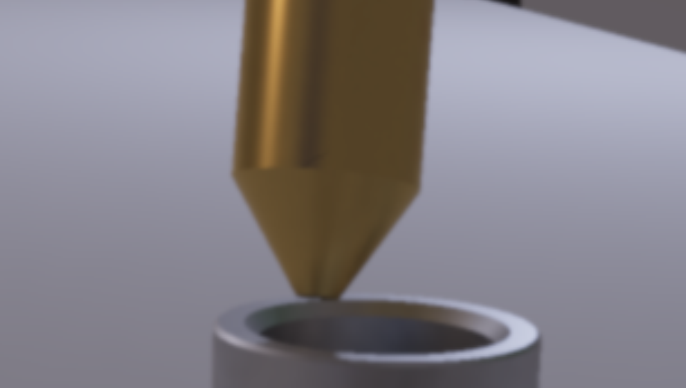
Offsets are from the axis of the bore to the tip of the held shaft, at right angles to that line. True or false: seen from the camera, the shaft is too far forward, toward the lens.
True

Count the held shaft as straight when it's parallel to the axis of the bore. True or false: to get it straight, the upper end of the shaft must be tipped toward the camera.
True

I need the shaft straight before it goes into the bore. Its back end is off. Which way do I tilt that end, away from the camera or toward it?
Toward the camera.

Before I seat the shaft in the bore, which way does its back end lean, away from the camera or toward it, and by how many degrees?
Away from the camera, by 17 degrees.

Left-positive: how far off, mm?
5 mm

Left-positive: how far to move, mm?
-5 mm

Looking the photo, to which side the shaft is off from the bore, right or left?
Left

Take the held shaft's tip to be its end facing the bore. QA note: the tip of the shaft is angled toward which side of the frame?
Left
